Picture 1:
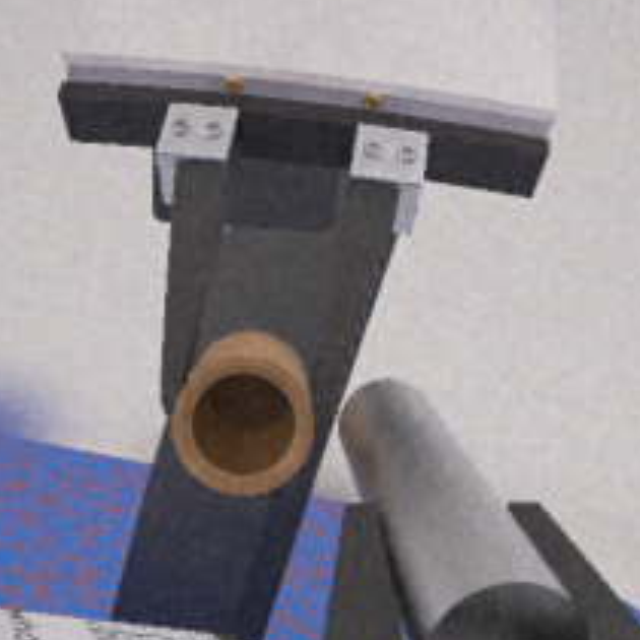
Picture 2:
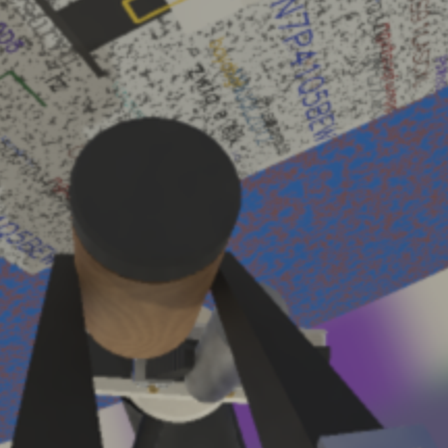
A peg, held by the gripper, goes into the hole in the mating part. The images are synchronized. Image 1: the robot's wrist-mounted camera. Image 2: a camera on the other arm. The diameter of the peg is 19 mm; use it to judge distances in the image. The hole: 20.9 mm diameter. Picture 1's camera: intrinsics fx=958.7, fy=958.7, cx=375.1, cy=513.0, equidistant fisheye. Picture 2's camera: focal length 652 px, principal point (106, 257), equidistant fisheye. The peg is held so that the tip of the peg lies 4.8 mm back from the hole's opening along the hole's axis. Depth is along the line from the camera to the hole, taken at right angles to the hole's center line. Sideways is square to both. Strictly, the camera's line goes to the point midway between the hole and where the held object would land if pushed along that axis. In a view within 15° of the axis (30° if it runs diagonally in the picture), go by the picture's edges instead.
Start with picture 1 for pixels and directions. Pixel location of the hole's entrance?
(242, 426)
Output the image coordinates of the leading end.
(386, 425)
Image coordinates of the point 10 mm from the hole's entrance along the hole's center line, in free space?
(241, 437)
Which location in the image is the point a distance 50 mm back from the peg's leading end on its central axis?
(435, 520)
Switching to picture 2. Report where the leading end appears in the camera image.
(252, 317)
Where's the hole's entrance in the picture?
(139, 300)
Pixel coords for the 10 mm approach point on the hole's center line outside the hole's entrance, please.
(137, 314)
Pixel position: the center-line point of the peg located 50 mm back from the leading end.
(224, 357)
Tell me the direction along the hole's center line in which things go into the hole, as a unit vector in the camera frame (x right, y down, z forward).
[0.01, -0.41, -0.91]
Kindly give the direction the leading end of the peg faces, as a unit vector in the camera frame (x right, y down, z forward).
[-0.04, -0.34, -0.94]
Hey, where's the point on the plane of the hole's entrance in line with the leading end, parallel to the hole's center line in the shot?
(256, 311)
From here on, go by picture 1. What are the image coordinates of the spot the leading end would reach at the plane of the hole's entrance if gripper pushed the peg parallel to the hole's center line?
(383, 420)
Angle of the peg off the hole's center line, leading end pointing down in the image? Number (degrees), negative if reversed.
-4
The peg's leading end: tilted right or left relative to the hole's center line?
left
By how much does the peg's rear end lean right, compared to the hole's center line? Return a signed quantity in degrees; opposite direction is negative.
2
